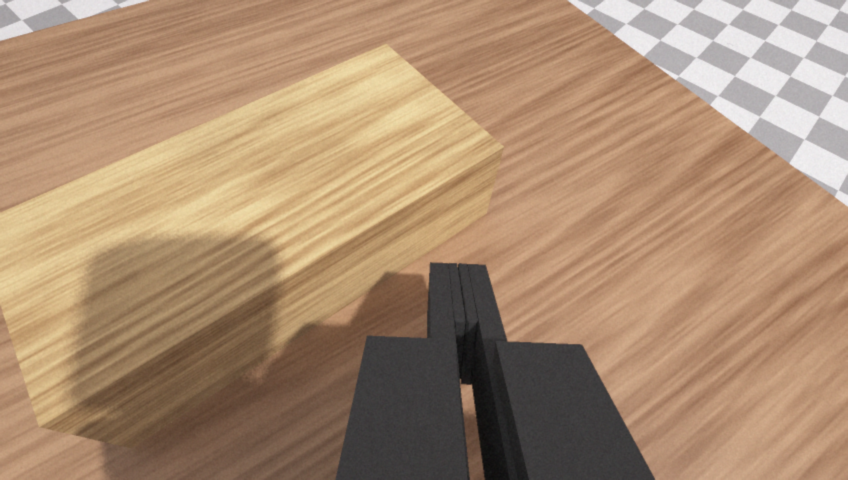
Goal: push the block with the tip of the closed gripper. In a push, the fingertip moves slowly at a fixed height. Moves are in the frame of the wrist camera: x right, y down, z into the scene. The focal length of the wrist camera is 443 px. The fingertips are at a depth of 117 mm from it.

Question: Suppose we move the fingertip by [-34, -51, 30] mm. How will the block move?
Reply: It slides, and turns counterclockwise by about 30° (seen from above).
